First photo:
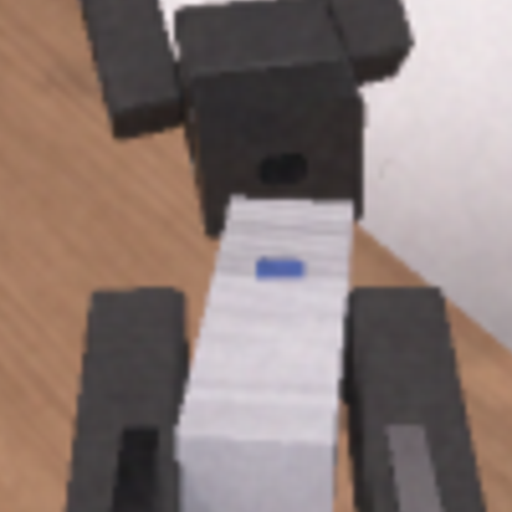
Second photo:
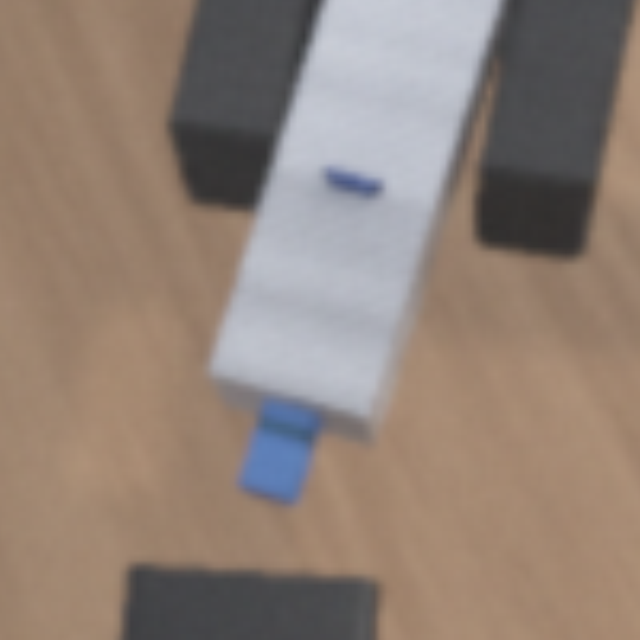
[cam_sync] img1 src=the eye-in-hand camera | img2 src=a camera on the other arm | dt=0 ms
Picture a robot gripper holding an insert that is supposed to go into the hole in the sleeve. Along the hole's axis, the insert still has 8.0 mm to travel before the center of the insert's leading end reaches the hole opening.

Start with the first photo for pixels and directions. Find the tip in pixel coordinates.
(296, 213)
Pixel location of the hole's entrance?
(283, 169)
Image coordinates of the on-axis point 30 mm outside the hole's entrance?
(338, 357)
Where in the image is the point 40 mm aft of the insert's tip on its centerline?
(260, 447)
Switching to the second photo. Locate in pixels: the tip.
(266, 496)
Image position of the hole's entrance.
(257, 605)
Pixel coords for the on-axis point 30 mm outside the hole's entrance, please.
(291, 210)
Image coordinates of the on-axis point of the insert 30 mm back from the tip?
(394, 91)
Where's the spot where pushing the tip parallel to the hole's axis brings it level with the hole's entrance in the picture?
(257, 604)
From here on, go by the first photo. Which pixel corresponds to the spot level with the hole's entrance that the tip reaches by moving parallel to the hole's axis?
(283, 168)
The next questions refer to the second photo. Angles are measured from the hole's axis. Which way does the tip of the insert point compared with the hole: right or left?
Left
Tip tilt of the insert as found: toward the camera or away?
As found, the tip is tilted 10° away from the camera.
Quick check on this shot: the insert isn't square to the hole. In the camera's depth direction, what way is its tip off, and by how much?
Away from the camera, 10°
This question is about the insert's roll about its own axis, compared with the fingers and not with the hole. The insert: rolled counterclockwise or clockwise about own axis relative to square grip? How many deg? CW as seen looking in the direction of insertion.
Hard to tell from this view: somewhere between 6° clockwise and 28° counterclockwise. A closer look or another angle would help.
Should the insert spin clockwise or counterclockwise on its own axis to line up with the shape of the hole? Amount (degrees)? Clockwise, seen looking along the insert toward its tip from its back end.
Can't tell exactly from this view: probably between 12° clockwise and 22° counterclockwise. A closer look or another angle would help.
